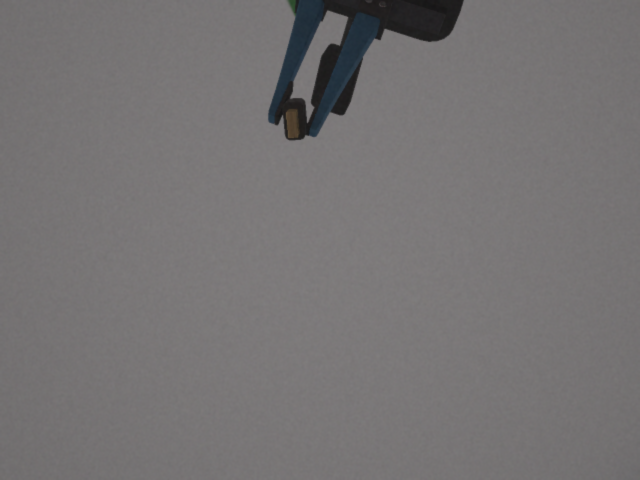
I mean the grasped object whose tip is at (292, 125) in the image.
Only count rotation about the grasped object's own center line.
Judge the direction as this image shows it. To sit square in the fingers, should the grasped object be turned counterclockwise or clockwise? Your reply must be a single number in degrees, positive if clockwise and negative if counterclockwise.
+21
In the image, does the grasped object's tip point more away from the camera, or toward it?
toward
